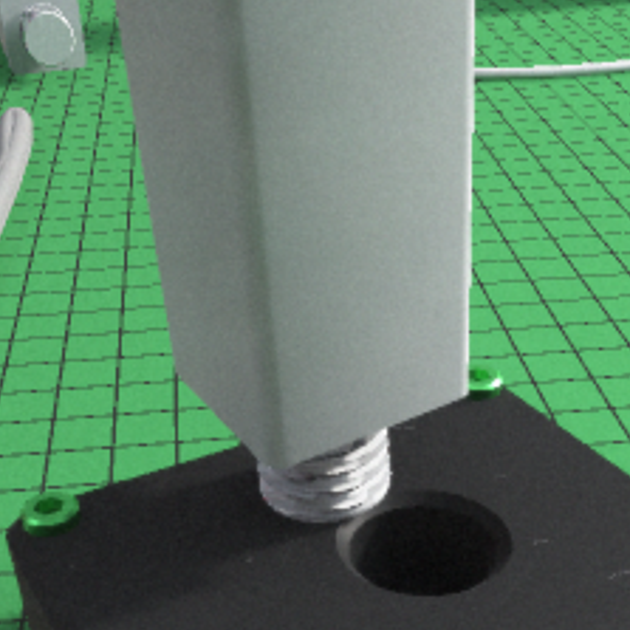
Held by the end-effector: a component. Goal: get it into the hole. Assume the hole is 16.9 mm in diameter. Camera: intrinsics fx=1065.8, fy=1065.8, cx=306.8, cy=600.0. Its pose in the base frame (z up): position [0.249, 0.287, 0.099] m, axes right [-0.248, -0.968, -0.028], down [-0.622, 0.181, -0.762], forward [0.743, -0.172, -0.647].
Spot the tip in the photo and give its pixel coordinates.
(324, 484)
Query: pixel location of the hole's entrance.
(423, 539)
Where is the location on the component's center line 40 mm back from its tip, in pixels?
(299, 142)
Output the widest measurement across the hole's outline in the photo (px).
151 px
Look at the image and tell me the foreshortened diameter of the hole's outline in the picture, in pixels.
91 px
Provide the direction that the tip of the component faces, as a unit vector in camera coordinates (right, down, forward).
[0.07, 0.72, 0.69]
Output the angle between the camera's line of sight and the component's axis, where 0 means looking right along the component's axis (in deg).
53°
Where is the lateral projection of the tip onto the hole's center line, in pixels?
(423, 535)
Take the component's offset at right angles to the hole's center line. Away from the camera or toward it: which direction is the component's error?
Away from the camera.
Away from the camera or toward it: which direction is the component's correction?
Toward the camera.
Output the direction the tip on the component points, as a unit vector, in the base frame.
[0.04, -0.06, -1.00]
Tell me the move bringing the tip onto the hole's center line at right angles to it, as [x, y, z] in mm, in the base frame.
[-12.9, -7.9, 0.0]
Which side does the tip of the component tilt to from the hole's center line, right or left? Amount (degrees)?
right, 2°
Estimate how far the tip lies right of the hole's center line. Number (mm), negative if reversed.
-11.5
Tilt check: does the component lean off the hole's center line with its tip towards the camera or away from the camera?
away
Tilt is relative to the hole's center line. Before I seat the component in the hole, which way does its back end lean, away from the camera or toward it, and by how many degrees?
Toward the camera, by 3 degrees.
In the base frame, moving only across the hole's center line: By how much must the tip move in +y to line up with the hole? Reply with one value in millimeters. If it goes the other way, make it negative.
-7.9
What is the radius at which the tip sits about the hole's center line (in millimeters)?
15.2 mm
